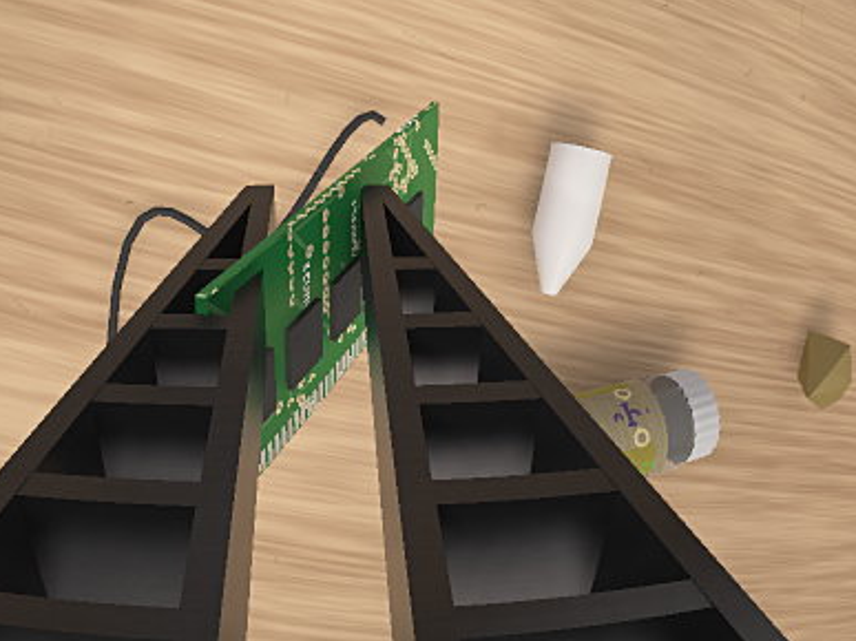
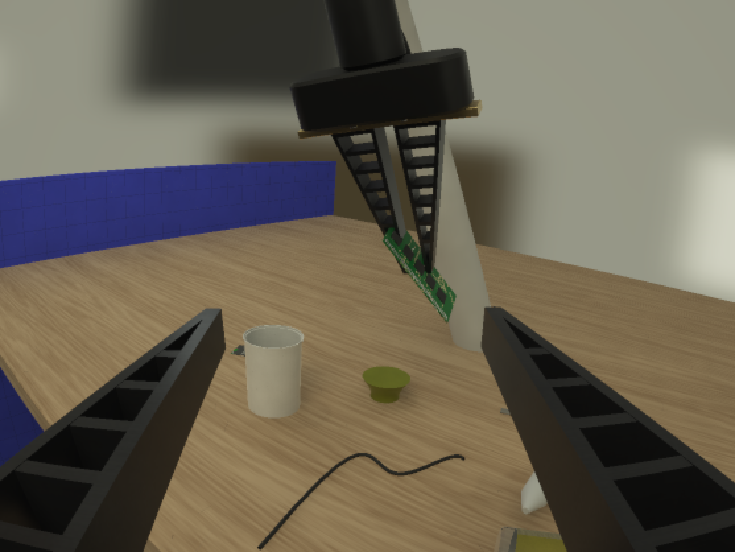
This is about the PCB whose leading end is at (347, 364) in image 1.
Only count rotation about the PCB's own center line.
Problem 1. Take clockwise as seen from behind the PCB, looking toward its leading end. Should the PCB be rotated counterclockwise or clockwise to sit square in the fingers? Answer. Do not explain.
counterclockwise

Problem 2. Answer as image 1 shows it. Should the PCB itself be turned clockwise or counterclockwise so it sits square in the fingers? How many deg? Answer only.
counterclockwise, 26°
